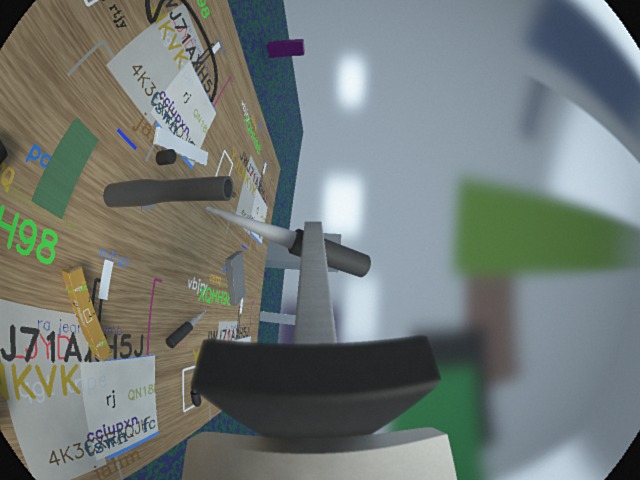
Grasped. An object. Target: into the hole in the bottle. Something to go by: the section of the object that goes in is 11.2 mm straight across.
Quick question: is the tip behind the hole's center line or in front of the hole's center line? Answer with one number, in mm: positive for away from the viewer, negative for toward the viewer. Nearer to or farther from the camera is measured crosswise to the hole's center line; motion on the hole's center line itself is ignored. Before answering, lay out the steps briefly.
Tip at (206, 208), hole at (228, 188)
Gap along the axis ≈ 1.7 mm
Pushed straight in, it lands at (204, 208)
Its miss has a component of 23.3 px toward the viewer
Scale that way ≈ 0.75 px/mm
Offset = 23.3 / 0.75 = 31.1 mm
Answer: -31.1

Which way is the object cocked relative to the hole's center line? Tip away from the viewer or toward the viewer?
toward

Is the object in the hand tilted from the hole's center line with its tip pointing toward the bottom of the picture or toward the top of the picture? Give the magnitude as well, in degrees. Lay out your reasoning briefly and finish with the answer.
Tip at (206, 208)
50 mm back along its center line: (285, 237)
If it were straight, that would be at (290, 209)
The difference has a component of 31.2 px toward the bottom of the picture
At about 1.79 px/mm, that's 31.2 / 1.79 = 17.4 mm
Its rear end leans asin(17.4 / 50) = 20° that way, so its tip points toward the top of the picture
Answer: 20 degrees up
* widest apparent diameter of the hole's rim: 18 px
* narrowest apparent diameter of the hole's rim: 8 px
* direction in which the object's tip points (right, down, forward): [-0.89, -0.34, -0.31]
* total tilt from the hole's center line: 28 degrees
